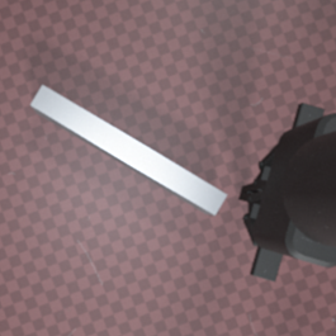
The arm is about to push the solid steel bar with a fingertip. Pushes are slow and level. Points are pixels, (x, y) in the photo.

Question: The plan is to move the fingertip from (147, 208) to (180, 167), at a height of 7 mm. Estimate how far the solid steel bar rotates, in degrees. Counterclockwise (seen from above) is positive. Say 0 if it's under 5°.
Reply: 22
